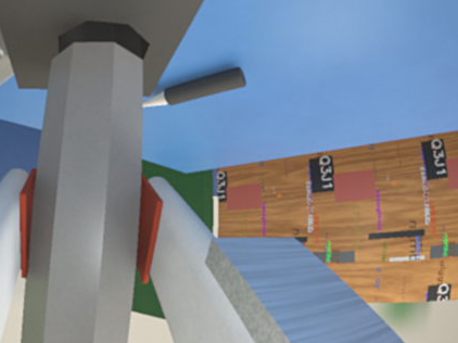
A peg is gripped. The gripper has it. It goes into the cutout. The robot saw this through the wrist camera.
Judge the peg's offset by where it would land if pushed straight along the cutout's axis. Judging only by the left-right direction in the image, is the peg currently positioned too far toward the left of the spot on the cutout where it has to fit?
Yes
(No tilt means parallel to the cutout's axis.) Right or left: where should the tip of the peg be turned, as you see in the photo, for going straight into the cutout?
left
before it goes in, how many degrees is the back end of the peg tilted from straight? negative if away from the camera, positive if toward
+2°
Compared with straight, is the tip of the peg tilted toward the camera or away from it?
The tip is tilted 2° away from the camera.
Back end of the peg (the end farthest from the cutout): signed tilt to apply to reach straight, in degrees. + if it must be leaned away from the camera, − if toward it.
2°
